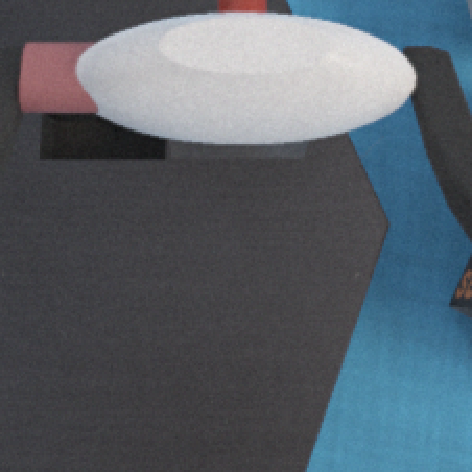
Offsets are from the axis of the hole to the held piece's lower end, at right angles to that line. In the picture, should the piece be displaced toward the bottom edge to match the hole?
No
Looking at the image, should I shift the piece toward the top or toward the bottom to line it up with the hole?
Shift it toward the top of the image.
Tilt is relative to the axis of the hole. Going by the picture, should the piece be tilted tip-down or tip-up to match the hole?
tip-up
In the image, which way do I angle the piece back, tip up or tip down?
Tip up
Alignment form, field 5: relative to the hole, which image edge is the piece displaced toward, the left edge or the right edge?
Right edge
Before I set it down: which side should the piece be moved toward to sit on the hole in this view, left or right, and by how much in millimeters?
Left, 24.7 millimeters
